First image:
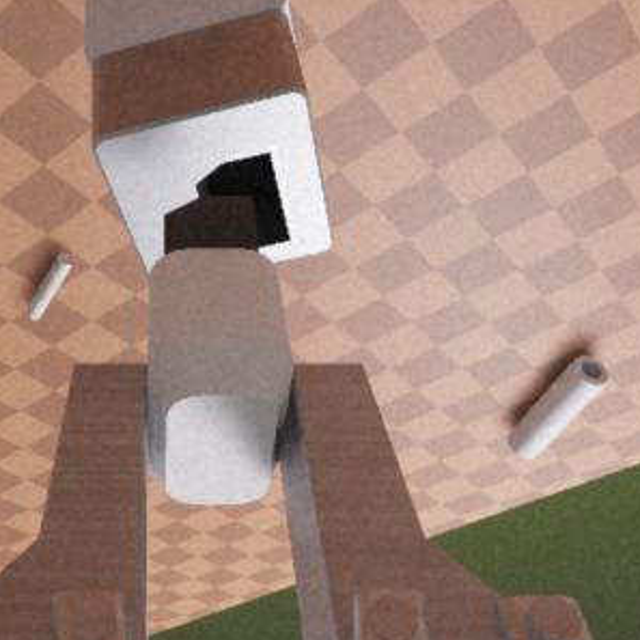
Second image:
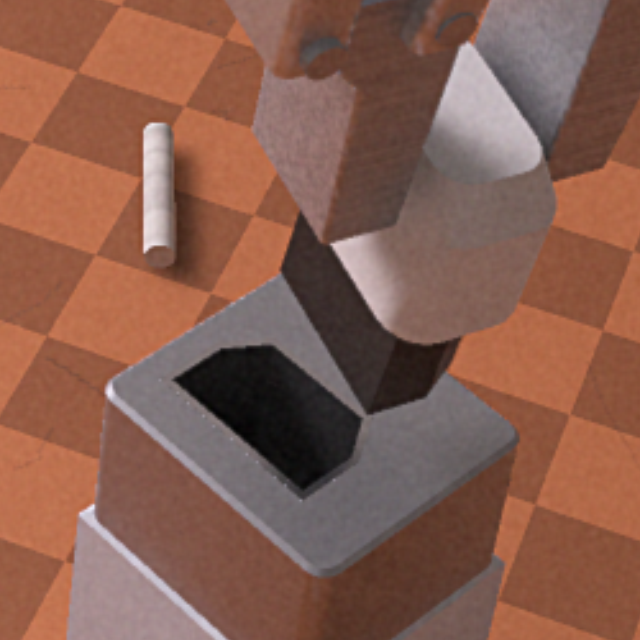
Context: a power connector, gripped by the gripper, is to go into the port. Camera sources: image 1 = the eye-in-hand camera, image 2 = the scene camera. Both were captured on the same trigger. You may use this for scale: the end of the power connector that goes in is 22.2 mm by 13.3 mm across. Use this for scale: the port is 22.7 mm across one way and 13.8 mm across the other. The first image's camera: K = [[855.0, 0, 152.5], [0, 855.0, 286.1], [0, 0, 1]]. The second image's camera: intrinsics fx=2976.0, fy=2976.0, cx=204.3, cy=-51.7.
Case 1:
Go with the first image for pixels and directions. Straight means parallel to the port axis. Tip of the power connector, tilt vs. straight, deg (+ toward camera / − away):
-8°
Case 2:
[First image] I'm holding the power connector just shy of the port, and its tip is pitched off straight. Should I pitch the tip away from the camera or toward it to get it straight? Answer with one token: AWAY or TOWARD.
TOWARD
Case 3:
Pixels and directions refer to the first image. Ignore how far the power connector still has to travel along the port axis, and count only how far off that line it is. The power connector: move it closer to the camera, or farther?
Farther
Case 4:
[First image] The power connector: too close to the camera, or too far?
Too close
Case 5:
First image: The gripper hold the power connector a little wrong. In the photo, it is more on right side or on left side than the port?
Left side
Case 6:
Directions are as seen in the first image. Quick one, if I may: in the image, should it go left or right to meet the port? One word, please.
right
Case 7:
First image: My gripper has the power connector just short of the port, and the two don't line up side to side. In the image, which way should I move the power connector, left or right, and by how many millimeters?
Right, 7 mm
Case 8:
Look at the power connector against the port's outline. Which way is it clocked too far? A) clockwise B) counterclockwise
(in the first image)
A
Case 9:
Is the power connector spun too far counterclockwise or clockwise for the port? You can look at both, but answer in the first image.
Clockwise
